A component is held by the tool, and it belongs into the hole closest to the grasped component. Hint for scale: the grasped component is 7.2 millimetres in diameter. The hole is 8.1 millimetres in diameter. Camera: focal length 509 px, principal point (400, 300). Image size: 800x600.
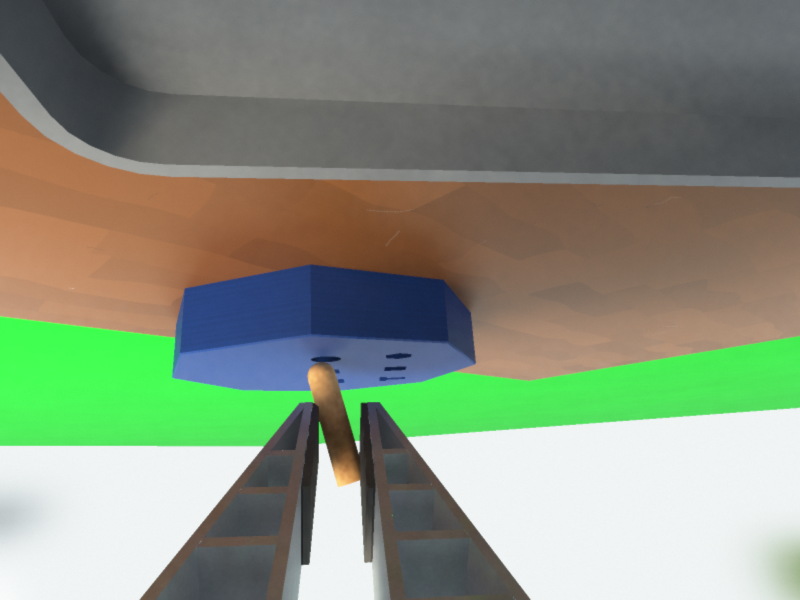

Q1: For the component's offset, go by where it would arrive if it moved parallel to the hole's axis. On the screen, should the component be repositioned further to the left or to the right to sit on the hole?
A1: It should be repositioned further to the right.
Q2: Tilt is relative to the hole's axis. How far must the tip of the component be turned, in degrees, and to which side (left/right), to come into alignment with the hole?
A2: 15 degrees, right
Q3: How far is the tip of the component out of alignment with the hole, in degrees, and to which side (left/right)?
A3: 15 degrees, left
